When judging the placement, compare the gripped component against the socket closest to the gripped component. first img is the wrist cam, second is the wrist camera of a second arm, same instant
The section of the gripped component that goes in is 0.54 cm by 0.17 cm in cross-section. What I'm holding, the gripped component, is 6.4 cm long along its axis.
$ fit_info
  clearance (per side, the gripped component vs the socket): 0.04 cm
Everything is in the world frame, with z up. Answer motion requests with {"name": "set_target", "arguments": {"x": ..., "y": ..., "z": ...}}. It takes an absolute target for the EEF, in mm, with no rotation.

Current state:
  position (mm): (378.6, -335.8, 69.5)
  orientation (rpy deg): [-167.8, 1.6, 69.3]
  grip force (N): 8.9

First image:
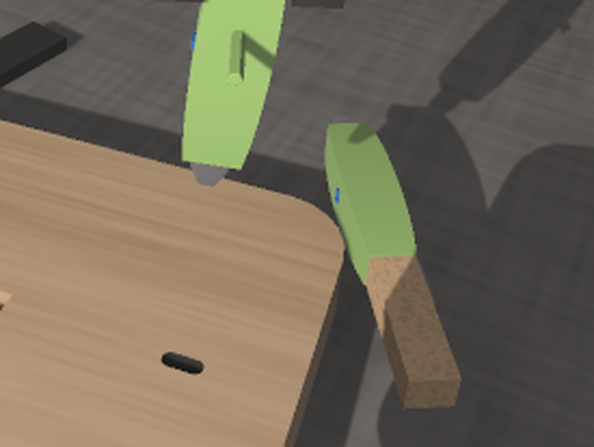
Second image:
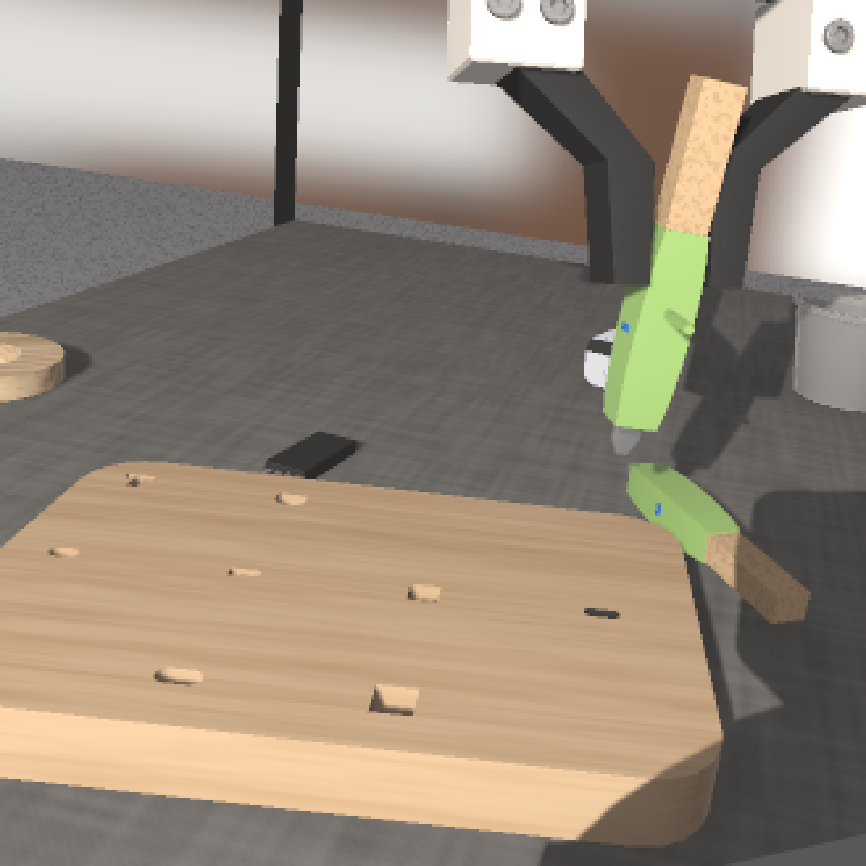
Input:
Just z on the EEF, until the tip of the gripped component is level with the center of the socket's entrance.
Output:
{"name": "set_target", "arguments": {"x": 378.6, "y": -335.8, "z": 41.9}}

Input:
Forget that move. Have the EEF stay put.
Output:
{"name": "set_target", "arguments": {"x": 378.6, "y": -335.8, "z": 69.5}}
